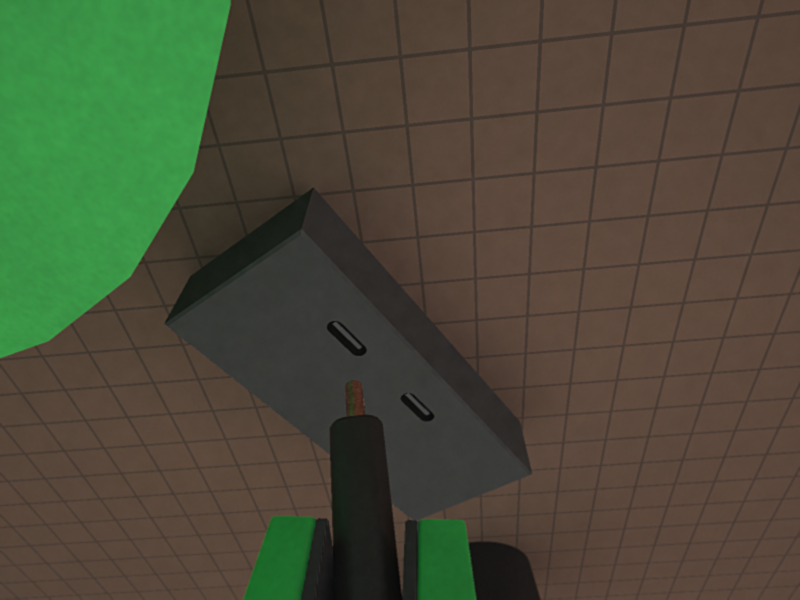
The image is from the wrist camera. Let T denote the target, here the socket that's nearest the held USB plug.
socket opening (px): (347, 338)
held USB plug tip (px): (354, 396)
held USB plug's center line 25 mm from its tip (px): (367, 576)
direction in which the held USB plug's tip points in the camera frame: [-0.12, -0.70, 0.70]
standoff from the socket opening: 10 mm
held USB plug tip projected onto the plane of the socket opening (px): (358, 350)
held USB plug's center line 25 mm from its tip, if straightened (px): (340, 563)
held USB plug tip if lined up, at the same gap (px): (341, 384)

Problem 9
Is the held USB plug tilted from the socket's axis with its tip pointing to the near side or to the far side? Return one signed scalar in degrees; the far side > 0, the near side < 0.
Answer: -8

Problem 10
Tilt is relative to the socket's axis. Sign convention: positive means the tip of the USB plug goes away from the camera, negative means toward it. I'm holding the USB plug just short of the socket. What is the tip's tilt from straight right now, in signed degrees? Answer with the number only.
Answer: -8

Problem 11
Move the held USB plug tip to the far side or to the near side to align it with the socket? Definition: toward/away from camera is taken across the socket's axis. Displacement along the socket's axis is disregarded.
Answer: near side

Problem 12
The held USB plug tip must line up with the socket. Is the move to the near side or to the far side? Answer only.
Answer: near side

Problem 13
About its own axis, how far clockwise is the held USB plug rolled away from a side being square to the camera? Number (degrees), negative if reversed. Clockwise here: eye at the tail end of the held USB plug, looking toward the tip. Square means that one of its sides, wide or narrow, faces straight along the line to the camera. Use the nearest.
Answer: -2

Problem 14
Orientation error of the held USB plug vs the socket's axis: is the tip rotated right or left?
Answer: left

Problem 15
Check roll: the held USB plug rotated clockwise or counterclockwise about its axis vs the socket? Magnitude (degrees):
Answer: clockwise, 34°

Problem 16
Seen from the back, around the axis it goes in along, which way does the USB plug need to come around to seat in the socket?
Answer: Counterclockwise

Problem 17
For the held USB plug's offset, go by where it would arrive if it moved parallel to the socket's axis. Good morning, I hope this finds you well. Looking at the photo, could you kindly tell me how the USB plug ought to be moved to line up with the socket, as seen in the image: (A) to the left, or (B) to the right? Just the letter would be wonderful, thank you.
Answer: A

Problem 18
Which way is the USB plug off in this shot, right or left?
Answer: It's off to the right.
